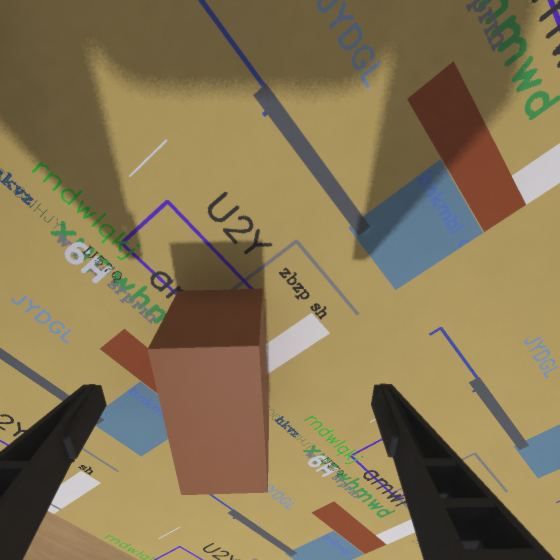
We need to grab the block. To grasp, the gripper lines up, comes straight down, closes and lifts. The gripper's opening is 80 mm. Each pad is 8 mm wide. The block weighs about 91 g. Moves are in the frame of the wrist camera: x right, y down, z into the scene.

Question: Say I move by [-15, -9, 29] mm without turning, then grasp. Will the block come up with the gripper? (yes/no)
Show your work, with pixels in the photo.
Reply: Open fingertips: [101, 345] and [312, 345]
Their height above the table: 20 mm
Way in: clear.
The fingers overlap it by 19 mm from their tips.
Width at the pads: 35 mm
Once gripped, the pads press on it about 5° from head-on.
Weight: about 91 g
Center of mass: [222, 390], 23 mm horizontally from the middle of where it's gripped
The pads can hold that.
Answer: yes

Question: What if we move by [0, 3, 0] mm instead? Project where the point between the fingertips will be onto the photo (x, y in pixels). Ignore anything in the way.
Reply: [239, 404]

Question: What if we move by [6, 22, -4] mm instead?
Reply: [259, 473]

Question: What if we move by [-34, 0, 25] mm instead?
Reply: [153, 372]
